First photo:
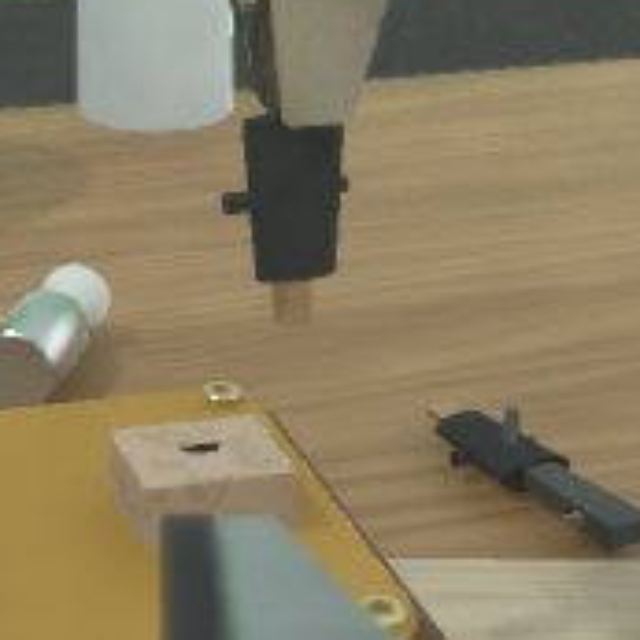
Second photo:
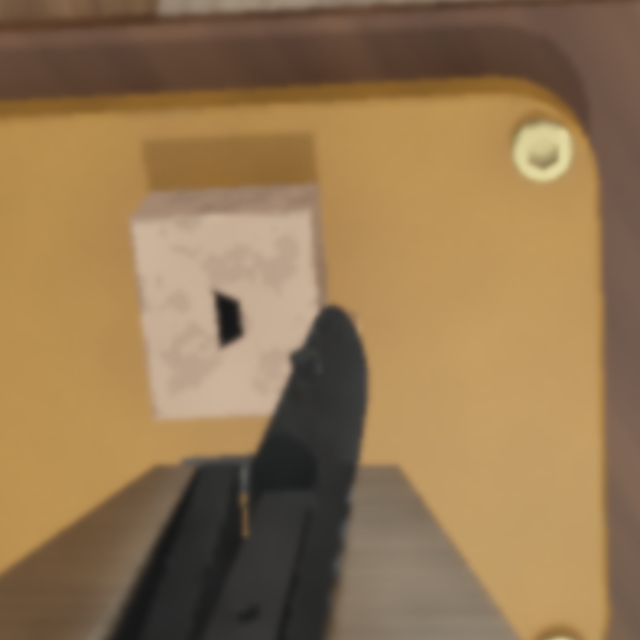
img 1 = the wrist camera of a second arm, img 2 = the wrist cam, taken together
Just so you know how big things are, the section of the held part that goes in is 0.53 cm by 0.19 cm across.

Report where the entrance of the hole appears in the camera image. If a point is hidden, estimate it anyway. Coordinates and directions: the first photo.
[201, 448]
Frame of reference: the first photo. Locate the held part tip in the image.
[296, 323]
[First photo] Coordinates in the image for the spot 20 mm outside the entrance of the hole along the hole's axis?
[203, 301]
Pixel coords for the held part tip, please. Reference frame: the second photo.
[348, 333]
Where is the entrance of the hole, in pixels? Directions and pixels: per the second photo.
[229, 319]
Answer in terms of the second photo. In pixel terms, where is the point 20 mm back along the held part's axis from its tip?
[308, 484]
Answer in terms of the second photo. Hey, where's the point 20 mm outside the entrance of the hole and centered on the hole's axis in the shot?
[183, 422]
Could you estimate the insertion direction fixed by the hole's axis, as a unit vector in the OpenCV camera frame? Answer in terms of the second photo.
[0.00, -0.26, 0.97]
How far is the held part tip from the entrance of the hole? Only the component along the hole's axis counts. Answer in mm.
22 mm
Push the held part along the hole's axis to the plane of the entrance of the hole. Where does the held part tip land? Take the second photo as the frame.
[368, 236]
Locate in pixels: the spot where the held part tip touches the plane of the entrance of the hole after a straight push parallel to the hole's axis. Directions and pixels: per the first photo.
[291, 490]
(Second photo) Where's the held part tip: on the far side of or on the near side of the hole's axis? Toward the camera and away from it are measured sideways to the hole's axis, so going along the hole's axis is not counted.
Near side
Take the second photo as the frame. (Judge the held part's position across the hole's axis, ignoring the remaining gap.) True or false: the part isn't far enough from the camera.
True
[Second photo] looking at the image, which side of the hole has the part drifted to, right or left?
right
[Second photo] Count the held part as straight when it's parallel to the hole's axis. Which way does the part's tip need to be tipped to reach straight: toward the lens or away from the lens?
Away from the lens, by 2°.
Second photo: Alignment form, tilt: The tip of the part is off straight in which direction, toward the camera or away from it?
The tip is off straight by 2° toward the camera.
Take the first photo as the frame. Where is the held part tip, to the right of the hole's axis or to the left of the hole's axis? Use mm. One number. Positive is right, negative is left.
11
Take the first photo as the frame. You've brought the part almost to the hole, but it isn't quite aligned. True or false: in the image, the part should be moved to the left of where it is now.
True
